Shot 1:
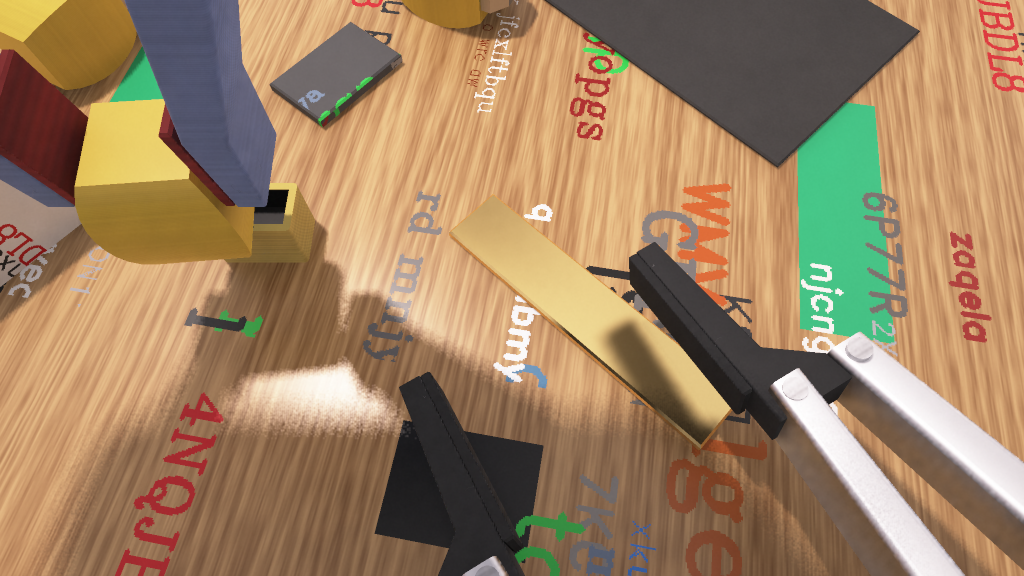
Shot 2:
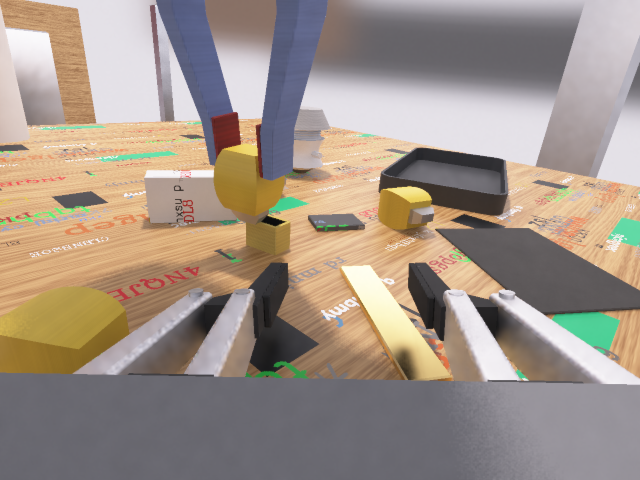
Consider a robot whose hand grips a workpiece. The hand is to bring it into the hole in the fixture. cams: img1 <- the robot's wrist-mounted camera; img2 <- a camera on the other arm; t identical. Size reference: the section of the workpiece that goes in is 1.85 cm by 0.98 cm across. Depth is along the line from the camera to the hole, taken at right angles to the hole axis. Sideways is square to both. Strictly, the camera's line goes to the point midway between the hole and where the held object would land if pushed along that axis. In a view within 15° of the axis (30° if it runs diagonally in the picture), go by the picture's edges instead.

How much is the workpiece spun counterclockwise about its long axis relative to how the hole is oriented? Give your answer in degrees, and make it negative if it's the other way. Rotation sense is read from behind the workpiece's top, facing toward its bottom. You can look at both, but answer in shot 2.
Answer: 6

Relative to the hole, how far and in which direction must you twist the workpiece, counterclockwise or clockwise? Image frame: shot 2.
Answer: Twist it 6° clockwise.

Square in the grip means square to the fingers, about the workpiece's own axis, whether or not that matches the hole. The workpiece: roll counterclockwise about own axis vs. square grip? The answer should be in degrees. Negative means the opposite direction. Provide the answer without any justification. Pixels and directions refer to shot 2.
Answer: 6

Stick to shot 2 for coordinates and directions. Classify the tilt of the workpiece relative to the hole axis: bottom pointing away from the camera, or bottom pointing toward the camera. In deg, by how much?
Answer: 2° away

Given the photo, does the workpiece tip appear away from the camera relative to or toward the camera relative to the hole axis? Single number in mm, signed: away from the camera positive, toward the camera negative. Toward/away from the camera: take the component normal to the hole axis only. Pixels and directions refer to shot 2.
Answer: -5.7

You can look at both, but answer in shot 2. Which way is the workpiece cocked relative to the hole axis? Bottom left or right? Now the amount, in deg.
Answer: 0°
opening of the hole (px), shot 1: (248, 206)
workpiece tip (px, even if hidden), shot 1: (221, 241)
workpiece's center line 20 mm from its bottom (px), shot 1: (185, 197)
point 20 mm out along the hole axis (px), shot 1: (215, 158)
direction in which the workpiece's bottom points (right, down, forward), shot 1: [-0.03, 0.41, 0.91]
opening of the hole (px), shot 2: (268, 219)
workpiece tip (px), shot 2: (250, 220)
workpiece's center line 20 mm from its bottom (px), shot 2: (250, 186)
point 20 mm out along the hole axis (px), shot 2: (268, 186)
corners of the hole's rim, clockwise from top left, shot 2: (249, 218), (261, 213), (286, 221), (275, 226)
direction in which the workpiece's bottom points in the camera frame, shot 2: [-0.09, 0.89, 0.44]
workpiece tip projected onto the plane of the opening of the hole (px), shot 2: (250, 223)
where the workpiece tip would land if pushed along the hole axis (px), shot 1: (224, 244)

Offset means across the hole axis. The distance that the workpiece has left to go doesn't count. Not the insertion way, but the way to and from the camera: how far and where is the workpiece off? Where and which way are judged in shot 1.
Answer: 6.0 mm too close to the camera

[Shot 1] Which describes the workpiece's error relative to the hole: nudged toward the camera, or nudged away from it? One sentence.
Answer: It's nudged toward the camera.
